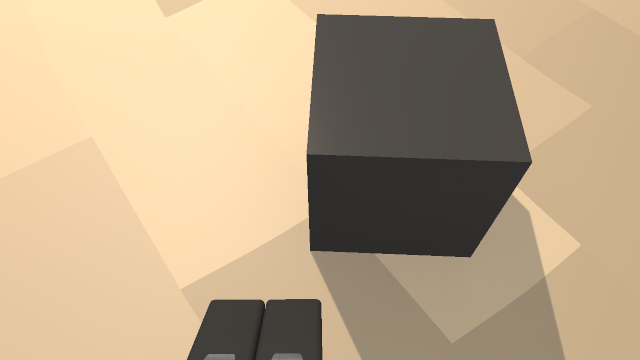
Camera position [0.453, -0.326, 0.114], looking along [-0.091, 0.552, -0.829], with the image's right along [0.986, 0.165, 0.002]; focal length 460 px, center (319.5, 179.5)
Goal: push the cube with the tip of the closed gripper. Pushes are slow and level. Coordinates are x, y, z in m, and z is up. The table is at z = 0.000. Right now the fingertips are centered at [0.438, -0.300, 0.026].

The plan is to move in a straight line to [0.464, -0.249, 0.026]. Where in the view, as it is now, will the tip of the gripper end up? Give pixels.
[413, 129]

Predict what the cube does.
It slides along with almost no turn.

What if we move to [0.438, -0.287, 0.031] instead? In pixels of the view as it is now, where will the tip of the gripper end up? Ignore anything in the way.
[278, 240]

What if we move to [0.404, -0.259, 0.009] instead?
[187, 170]
